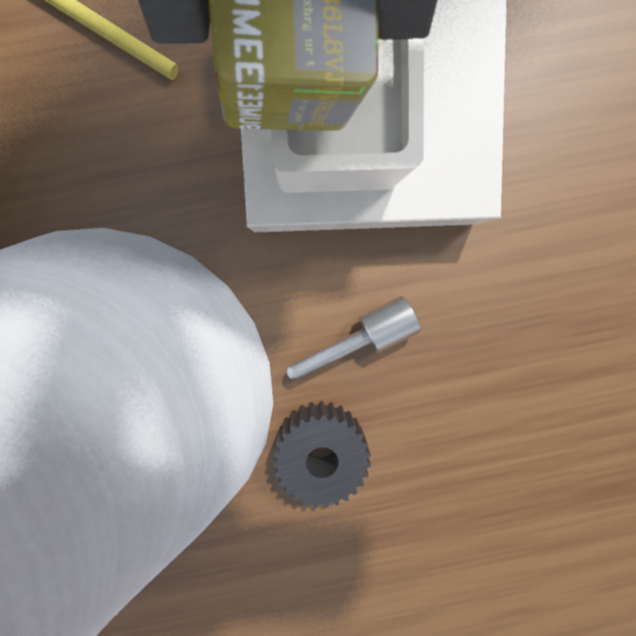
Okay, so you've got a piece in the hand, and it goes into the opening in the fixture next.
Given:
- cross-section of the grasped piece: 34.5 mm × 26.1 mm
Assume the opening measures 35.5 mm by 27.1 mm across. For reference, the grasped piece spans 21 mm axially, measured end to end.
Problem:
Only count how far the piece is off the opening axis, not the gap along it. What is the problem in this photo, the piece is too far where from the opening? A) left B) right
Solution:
A
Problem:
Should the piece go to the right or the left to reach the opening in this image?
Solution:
The right
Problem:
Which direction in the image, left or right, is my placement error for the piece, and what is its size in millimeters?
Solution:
Left, 13.6 mm
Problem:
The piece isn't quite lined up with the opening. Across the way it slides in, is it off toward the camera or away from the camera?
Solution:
away
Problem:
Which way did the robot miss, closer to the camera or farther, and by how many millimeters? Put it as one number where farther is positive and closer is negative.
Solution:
+2.3 mm
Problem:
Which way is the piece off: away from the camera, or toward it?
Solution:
away
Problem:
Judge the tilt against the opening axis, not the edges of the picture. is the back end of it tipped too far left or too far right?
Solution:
right
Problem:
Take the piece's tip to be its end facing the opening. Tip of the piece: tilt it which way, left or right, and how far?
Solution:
8° to the right
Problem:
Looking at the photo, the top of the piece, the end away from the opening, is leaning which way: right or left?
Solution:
right
